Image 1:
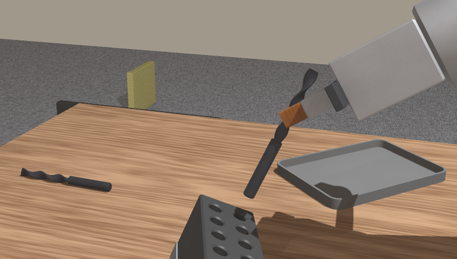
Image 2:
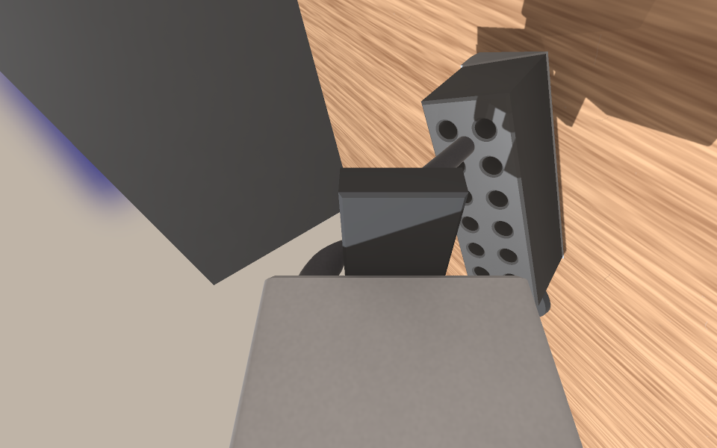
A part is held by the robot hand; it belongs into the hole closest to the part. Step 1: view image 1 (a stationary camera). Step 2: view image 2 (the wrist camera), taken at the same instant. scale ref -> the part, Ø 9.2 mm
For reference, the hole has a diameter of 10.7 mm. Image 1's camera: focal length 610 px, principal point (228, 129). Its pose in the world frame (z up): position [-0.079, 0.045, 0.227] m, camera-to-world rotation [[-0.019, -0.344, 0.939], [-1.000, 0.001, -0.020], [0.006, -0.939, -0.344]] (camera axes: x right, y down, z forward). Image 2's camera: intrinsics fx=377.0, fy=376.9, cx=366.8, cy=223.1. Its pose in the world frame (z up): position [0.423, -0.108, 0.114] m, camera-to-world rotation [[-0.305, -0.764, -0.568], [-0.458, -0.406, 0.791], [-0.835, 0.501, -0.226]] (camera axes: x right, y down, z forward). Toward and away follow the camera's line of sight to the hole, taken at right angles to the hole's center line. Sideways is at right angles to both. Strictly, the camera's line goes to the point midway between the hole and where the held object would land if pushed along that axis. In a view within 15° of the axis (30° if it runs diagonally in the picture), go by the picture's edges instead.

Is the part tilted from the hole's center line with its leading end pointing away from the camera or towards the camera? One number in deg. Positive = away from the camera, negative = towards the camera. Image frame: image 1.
-9.3
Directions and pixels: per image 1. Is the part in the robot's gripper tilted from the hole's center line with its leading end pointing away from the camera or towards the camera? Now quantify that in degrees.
9.3° towards
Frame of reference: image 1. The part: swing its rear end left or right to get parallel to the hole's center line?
left
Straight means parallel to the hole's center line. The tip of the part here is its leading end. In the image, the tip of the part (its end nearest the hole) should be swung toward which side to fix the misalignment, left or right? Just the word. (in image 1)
right
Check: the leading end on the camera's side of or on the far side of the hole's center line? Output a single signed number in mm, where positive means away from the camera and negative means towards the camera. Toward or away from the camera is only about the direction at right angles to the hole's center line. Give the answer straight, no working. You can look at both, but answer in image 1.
0.9
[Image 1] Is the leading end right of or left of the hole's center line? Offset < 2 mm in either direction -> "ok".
ok
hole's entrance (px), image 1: (240, 216)
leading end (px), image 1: (248, 196)
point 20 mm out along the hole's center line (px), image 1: (250, 194)
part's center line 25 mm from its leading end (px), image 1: (263, 167)
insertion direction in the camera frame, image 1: [-0.40, 0.87, 0.29]
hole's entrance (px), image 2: (484, 129)
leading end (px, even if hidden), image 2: (465, 145)
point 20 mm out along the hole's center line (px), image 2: (465, 150)
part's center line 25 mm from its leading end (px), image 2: (440, 167)
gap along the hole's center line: 17.3 mm
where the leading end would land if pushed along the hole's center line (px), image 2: (482, 127)
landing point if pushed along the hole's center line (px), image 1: (238, 215)
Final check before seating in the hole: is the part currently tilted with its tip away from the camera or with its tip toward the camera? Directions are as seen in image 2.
It is tilted with its tip 8.8° away from the camera.
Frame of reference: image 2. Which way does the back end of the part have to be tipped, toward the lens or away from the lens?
Away from the lens
